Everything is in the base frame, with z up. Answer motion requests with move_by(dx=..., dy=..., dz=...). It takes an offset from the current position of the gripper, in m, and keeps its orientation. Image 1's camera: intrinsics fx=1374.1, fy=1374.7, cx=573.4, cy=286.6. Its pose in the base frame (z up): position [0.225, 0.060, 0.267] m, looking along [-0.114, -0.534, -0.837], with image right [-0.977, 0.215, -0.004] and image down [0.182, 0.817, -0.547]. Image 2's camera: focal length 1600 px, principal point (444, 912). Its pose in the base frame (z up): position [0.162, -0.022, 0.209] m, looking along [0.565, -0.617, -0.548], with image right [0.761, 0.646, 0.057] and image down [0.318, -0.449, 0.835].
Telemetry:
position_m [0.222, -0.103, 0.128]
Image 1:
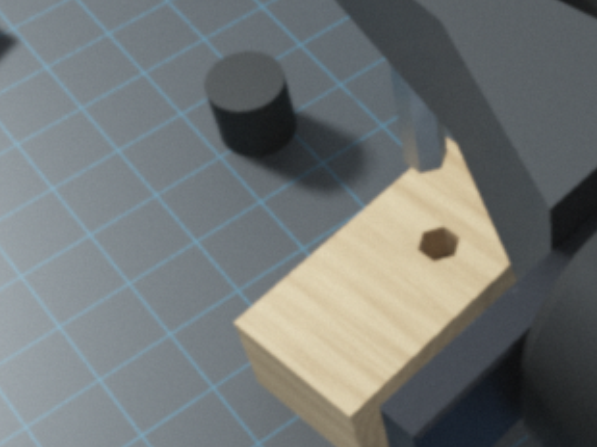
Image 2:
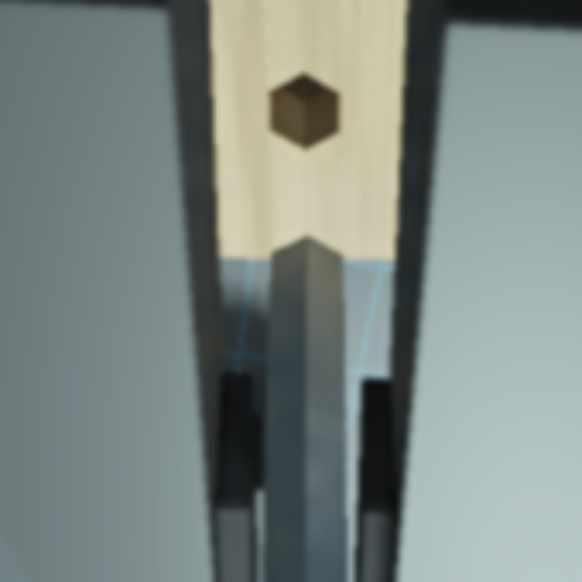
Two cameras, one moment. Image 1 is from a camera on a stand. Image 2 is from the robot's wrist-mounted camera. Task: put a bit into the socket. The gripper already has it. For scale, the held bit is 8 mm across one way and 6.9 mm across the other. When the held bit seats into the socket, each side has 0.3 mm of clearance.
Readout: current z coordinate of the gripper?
0.128 m
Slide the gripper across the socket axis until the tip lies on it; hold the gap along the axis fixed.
move_by(dx=0.000, dy=0.000, dz=0.000)
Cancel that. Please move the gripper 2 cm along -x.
move_by(dx=-0.020, dy=0.000, dz=0.000)
